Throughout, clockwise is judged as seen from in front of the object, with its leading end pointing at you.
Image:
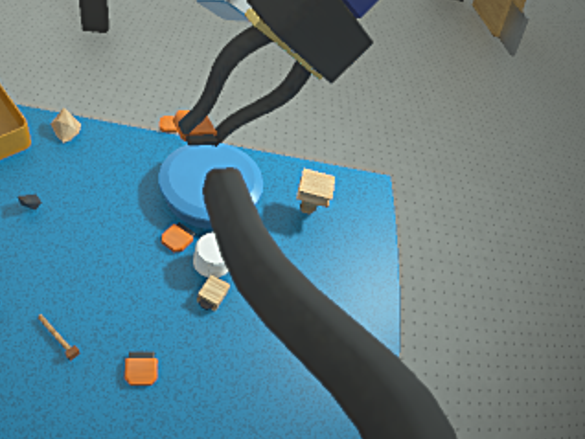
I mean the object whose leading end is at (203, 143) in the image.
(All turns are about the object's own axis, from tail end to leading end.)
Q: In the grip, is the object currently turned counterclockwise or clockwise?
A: Counterclockwise
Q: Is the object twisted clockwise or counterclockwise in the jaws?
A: Counterclockwise
